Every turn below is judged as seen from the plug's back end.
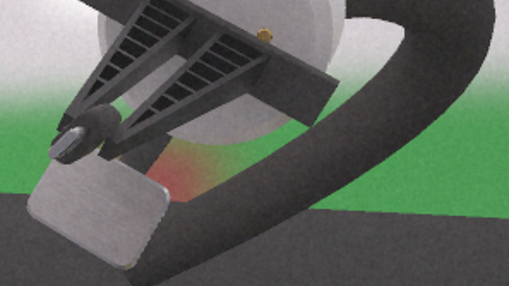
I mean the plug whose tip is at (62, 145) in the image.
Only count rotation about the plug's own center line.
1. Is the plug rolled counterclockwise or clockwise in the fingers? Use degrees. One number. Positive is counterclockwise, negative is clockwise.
+19
